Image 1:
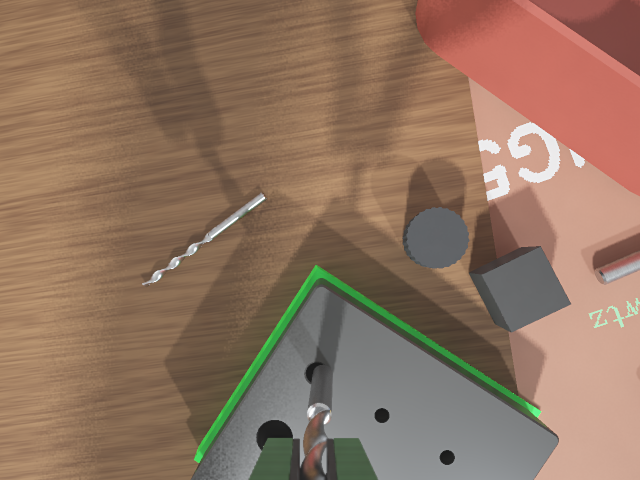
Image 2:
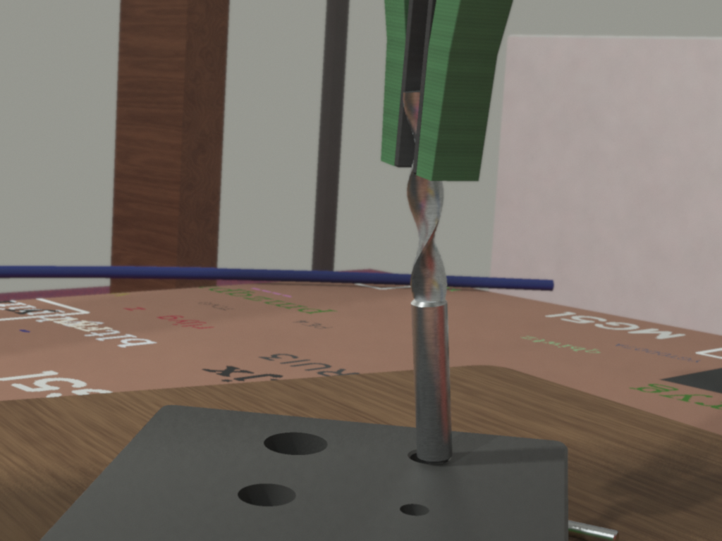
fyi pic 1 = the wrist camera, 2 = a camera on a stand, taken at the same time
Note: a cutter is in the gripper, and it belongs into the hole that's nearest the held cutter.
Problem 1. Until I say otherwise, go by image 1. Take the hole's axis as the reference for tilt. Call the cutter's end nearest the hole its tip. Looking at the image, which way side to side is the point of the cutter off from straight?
Right
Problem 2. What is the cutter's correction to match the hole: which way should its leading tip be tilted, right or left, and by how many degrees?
Left, 2 degrees
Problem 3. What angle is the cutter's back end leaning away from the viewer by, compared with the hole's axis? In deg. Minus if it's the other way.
5
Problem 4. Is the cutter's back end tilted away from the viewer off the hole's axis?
Yes
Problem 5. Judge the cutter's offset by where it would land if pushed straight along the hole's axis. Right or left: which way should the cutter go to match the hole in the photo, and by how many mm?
Left, 2 mm
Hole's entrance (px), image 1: (316,373)
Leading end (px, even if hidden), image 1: (322,373)
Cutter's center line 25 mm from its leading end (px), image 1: (320,405)
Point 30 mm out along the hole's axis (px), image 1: (315,404)
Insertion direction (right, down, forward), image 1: [0.02, -0.03, 1.00]
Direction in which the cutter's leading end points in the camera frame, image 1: [0.05, -0.12, 0.99]
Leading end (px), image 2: (434,458)
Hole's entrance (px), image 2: (429,456)
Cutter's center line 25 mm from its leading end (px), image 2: (430,333)
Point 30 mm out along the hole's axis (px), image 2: (438,307)
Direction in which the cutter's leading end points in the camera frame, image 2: [0.05, 0.97, 0.23]
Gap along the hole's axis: 0 mm
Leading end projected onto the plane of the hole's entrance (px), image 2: (434,460)
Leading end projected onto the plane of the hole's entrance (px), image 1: (322,373)
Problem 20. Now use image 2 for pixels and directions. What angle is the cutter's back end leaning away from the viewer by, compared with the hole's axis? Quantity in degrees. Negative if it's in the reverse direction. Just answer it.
0
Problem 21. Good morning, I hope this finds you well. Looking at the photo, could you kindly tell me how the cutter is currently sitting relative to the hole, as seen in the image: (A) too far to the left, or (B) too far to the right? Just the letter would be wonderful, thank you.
B
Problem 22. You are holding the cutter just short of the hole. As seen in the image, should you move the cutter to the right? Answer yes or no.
No
